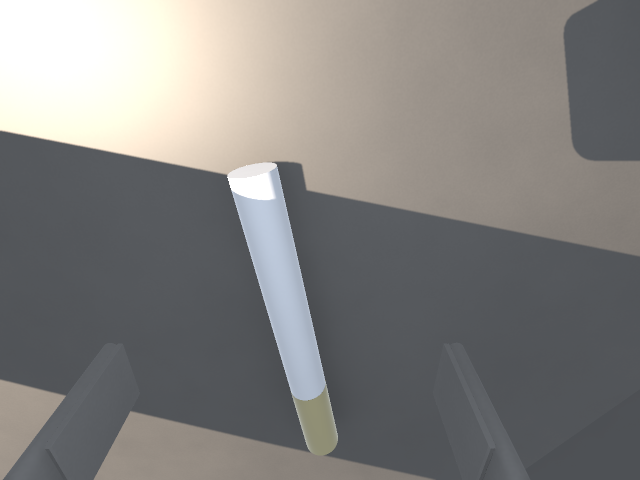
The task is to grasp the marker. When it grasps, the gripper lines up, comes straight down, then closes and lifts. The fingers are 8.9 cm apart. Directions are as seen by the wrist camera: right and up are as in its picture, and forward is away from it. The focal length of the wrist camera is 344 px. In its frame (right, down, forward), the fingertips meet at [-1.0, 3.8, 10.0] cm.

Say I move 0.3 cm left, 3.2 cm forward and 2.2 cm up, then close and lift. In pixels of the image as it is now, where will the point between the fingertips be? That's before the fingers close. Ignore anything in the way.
[285, 281]

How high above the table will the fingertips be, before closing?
0.6 cm

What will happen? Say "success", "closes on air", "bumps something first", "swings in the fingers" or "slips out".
success

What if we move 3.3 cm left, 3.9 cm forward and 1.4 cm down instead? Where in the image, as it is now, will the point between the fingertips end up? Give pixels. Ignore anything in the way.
[212, 366]

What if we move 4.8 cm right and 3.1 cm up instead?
[448, 261]

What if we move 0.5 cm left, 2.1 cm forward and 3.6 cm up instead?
[277, 243]

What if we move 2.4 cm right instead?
[365, 368]

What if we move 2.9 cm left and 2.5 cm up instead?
[185, 281]

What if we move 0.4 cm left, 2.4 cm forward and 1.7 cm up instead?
[279, 296]
